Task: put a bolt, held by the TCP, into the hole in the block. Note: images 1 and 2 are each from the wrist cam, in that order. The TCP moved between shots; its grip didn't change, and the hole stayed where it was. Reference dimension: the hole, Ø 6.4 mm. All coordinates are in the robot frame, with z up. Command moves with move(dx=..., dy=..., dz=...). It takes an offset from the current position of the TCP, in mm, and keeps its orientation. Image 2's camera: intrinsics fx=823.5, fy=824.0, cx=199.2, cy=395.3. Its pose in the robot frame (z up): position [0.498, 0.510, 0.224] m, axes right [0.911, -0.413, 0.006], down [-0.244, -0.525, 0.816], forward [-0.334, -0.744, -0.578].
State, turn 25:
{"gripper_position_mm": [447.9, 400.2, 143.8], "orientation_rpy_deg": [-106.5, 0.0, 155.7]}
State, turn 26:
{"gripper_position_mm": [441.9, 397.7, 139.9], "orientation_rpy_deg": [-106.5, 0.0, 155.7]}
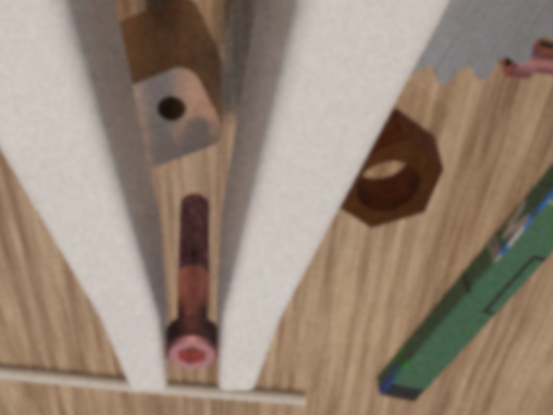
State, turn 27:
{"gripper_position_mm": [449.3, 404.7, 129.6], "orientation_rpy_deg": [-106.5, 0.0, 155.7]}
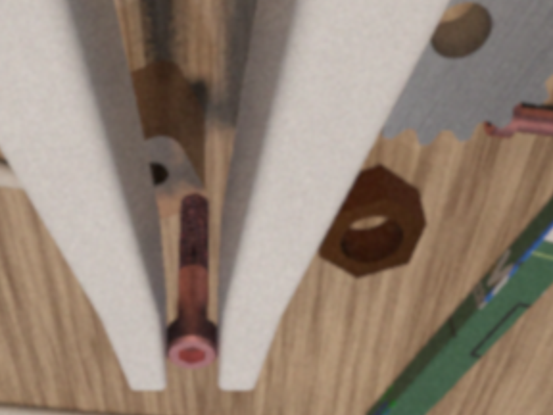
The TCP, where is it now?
[449.3, 404.7, 129.6]
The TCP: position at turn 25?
[447.9, 400.2, 143.8]
